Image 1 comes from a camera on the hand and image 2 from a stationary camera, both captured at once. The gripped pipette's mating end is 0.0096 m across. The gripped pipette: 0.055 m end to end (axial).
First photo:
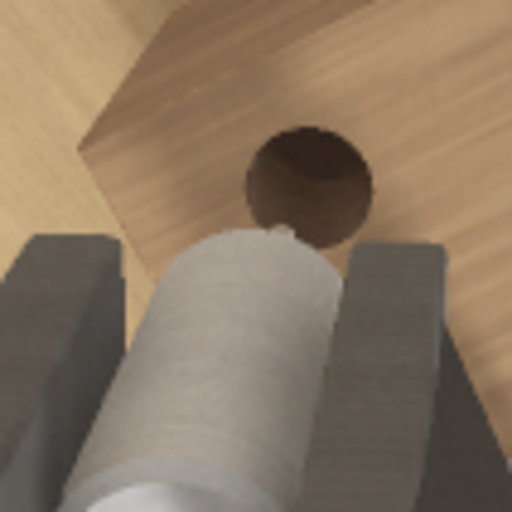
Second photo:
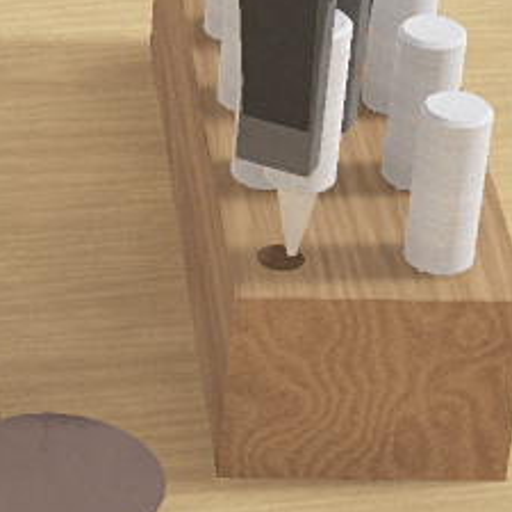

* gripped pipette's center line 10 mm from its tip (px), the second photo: (295, 212)
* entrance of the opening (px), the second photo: (280, 257)
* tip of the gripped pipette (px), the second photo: (291, 253)
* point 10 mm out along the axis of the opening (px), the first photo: (295, 232)
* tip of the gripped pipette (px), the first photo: (282, 236)
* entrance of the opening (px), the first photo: (309, 189)
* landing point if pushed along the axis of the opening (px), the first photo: (286, 223)

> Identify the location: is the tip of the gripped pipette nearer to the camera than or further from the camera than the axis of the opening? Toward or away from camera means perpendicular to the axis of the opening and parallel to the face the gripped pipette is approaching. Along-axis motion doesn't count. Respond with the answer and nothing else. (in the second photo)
nearer

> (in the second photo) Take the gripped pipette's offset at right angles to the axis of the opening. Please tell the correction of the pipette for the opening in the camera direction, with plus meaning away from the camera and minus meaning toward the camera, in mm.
+2.6 mm
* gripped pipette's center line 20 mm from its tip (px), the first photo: (250, 336)
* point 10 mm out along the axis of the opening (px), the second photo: (284, 216)
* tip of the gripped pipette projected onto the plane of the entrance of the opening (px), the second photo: (290, 265)

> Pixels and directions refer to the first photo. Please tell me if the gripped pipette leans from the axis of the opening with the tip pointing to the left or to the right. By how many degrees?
0 degrees

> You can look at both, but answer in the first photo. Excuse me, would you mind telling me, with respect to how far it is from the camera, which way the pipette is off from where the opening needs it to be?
Too far from the camera
